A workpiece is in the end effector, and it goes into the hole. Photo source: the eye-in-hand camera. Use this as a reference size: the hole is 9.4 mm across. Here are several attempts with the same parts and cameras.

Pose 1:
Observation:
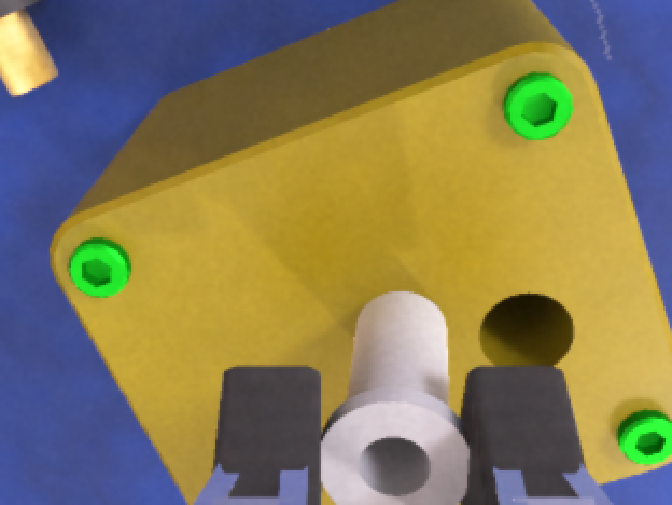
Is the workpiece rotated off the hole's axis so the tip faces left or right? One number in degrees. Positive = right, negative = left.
3
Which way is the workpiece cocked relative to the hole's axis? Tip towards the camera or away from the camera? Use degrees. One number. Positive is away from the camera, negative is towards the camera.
1
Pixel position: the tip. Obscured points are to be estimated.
[401, 331]
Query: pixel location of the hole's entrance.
[526, 334]

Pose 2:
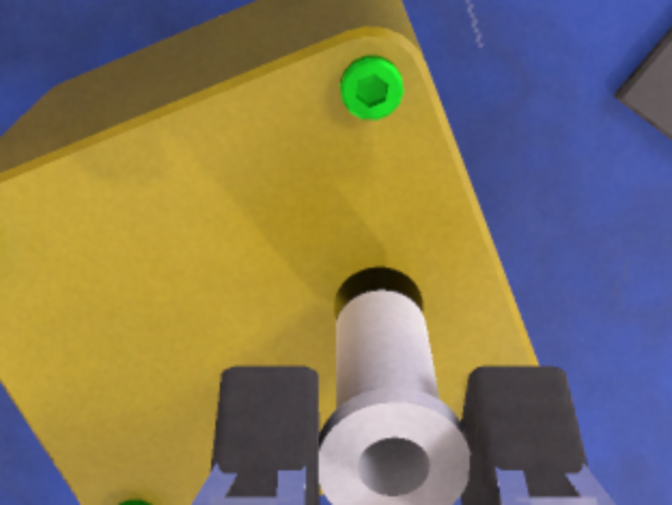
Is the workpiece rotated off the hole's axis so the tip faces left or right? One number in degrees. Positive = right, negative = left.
0
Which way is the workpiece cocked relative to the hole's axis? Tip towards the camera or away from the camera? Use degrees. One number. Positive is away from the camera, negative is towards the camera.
0
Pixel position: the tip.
[380, 330]
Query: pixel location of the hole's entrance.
[378, 306]

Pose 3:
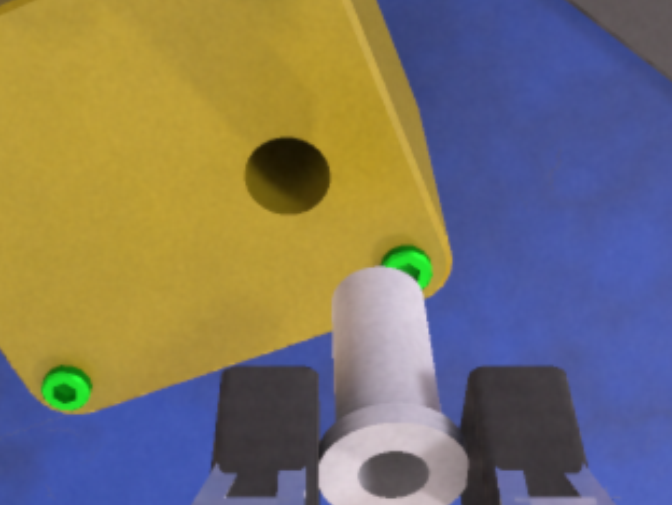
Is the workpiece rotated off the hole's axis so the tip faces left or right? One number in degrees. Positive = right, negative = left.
-1
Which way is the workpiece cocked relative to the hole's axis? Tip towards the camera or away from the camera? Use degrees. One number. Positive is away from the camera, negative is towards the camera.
-7
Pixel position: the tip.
[377, 302]
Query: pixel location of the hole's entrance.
[287, 176]

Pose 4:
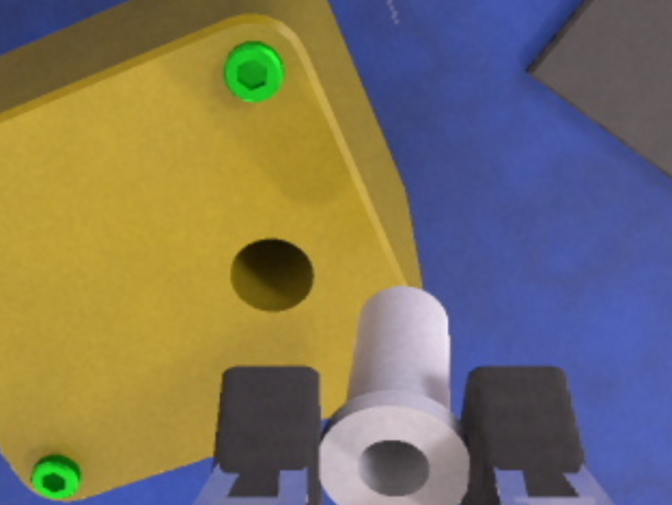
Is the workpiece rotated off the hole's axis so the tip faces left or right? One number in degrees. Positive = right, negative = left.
6
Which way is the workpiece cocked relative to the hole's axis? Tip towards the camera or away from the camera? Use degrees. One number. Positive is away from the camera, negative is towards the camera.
0
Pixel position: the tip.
[402, 325]
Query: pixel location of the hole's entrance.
[272, 275]

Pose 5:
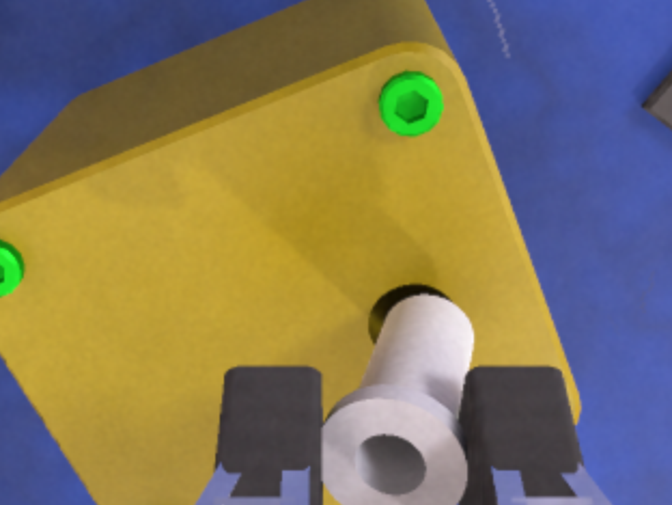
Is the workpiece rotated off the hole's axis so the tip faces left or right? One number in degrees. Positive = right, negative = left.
13
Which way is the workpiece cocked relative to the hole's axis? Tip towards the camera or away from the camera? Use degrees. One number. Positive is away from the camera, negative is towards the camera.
4
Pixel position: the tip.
[428, 335]
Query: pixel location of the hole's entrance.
[413, 324]

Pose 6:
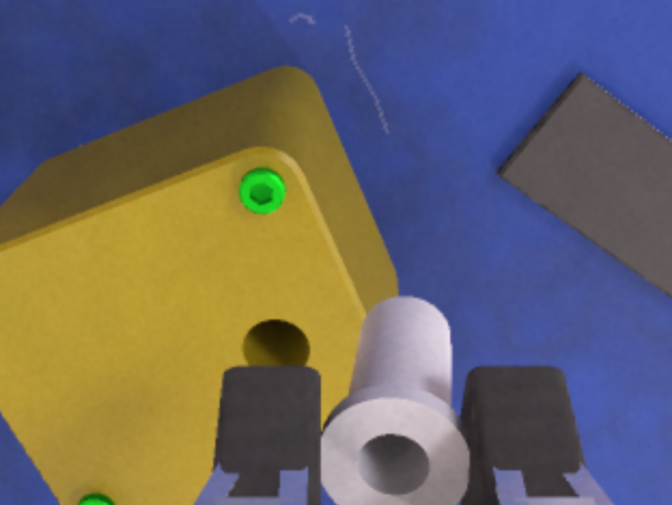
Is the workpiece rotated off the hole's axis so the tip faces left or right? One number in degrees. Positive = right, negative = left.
5
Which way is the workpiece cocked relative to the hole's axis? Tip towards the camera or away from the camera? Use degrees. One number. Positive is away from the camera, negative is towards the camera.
2
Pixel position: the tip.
[405, 337]
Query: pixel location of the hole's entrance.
[276, 349]
